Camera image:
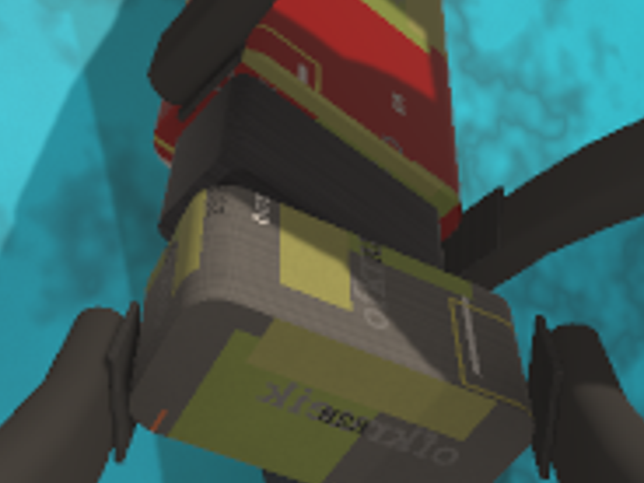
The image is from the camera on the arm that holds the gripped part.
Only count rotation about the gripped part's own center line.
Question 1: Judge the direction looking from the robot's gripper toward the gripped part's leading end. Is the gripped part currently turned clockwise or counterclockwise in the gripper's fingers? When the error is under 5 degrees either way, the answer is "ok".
Clockwise
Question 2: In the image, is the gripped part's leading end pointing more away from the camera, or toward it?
Away
